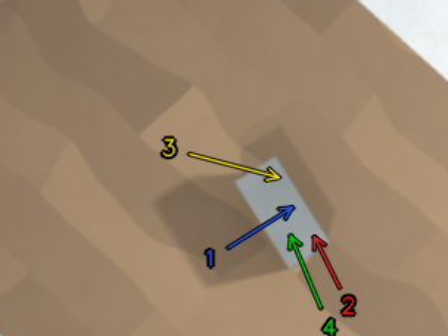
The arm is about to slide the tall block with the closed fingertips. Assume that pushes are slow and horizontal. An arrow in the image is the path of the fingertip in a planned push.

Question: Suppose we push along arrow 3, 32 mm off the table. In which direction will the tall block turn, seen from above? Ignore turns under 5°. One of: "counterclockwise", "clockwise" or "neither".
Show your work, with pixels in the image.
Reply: The push goes from (189, 153) to (278, 177).
In the image, it goes mostly right.
The center of mass is at (283, 216).
The push's line passes above the center of mass.
Pushing right, above the center of mass, turns it clockwise.
Answer: clockwise
